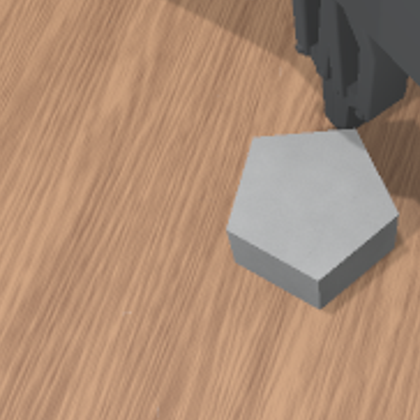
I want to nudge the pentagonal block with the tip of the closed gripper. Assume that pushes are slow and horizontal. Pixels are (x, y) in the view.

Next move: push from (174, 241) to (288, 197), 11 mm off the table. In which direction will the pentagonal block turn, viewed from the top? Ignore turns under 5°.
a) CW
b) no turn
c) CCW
a
